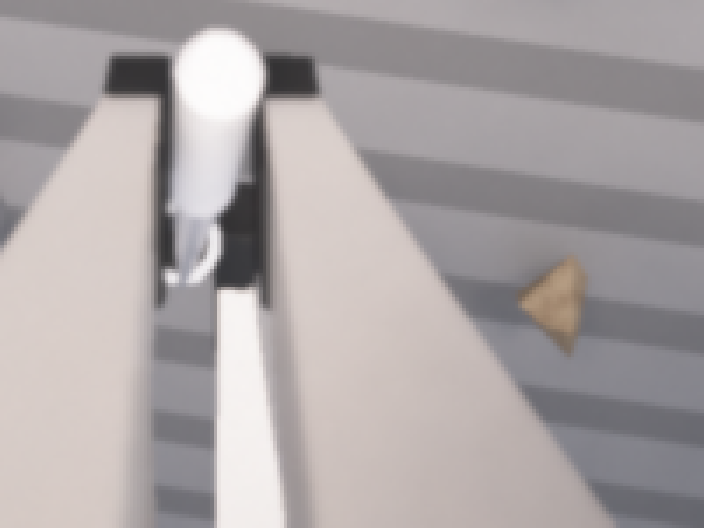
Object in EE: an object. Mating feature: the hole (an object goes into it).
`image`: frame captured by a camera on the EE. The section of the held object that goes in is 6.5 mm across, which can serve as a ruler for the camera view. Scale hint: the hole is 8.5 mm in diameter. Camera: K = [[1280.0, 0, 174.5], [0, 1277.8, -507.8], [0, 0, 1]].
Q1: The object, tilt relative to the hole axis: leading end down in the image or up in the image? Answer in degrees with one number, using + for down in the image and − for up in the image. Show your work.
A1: Leading end at [182, 283]
50 mm back along its center line: [198, 191]
If it were straight, that would be at [188, 383]
The difference has a component of 186.0 px up in the image
At about 10.49 px/mm, that's 186.0 / 10.49 = 17.7 mm
Its tail end leans asin(17.7 / 50) = 21° that way, so its leading end points down in the image
Final answer: 21

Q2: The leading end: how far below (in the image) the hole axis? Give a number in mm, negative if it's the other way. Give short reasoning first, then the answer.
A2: Leading end at [182, 283], hole at [181, 240]
Gap along the axis ≈ 7.3 mm
Pushed straight in, it lands at [181, 273]
Its miss has a component of 32.2 px down in the image
Scale that way ≈ 7.71 px/mm
Offset = 32.2 / 7.71 = 4.2 mm
Final answer: 4.2

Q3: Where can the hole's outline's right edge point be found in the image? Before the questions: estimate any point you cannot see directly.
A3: [210, 240]

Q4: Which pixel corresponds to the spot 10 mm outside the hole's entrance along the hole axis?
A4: [182, 253]

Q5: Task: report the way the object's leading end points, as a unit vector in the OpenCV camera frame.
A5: [-0.03, 0.67, 0.74]

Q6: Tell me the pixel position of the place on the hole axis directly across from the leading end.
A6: [182, 250]
